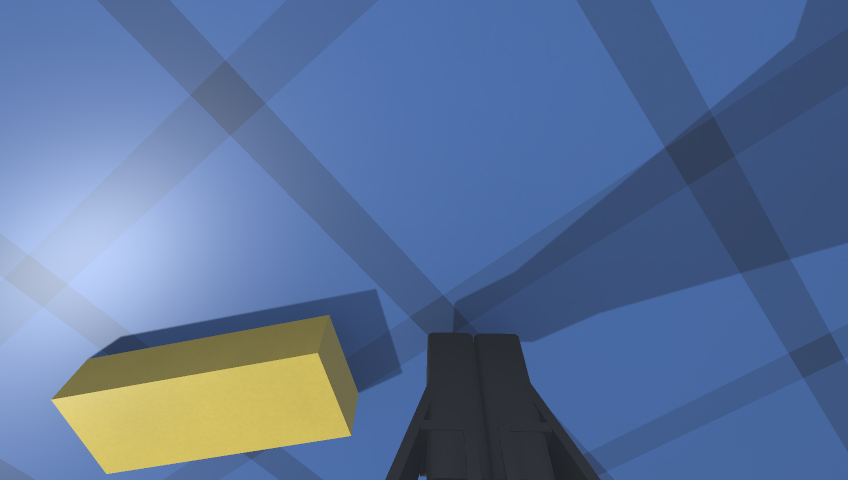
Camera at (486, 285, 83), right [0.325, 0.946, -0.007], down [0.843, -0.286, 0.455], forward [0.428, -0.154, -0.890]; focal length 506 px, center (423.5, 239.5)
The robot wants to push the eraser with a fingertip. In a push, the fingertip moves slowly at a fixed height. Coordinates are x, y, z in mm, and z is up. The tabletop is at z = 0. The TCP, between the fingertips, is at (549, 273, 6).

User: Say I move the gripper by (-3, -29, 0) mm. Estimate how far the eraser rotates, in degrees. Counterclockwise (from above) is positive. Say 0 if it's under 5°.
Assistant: 0
